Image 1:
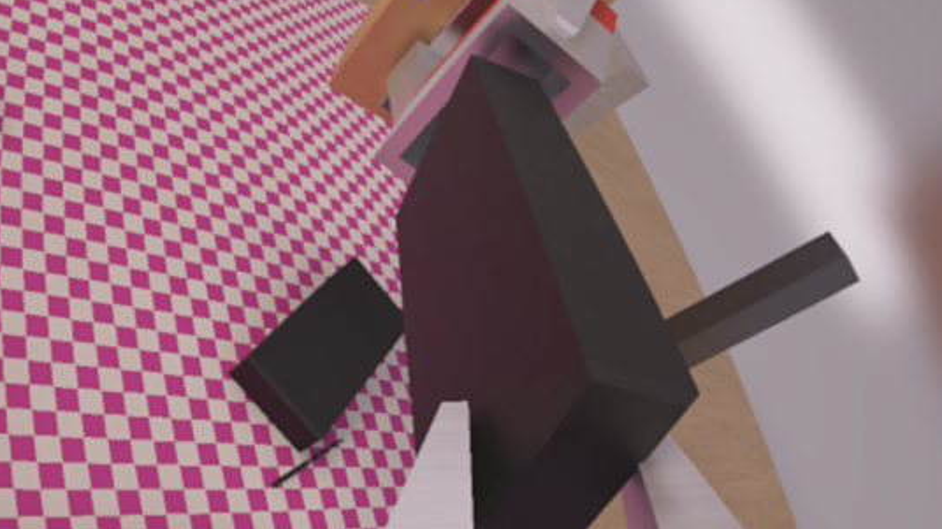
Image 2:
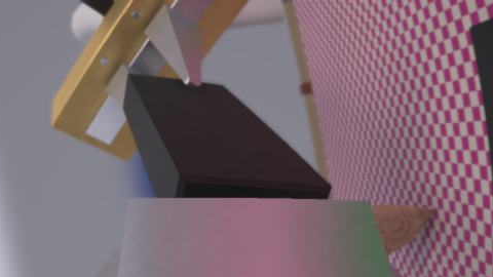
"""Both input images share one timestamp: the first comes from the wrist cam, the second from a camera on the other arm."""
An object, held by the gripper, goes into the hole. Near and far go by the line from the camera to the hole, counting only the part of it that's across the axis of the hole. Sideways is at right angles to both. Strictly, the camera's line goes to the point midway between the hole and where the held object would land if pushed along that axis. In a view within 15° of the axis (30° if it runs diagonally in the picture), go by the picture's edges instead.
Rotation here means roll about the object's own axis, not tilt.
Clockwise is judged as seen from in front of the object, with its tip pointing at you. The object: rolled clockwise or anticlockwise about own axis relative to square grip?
anticlockwise
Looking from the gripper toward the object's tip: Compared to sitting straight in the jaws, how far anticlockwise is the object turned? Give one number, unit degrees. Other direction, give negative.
-24
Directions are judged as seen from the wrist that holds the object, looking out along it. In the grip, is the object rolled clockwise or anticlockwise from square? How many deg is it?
clockwise, 24°
